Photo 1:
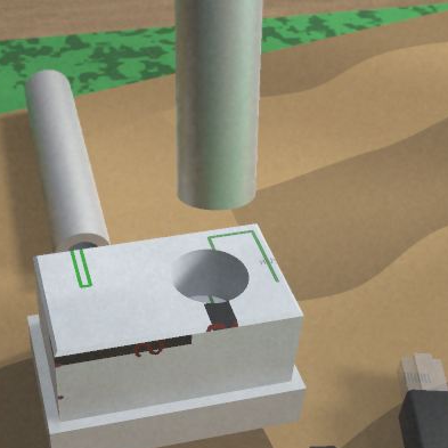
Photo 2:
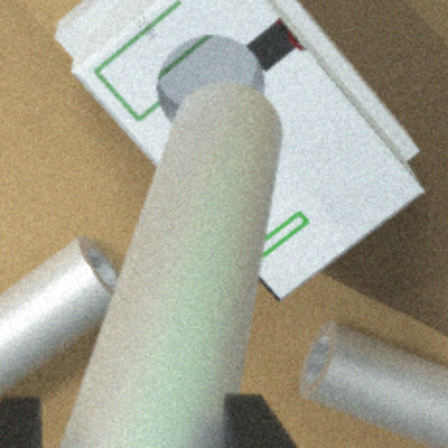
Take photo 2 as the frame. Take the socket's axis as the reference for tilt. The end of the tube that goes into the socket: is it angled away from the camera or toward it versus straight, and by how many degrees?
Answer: Toward the camera, 5°

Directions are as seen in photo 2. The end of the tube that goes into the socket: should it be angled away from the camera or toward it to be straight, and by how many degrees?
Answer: Away from the camera, 5°

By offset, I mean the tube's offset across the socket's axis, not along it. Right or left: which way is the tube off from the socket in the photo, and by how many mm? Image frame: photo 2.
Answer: Right, 1.2 mm

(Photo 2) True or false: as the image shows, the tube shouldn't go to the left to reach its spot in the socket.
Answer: False

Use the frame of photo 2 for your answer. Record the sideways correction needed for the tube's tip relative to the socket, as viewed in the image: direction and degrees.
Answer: Left, 12°
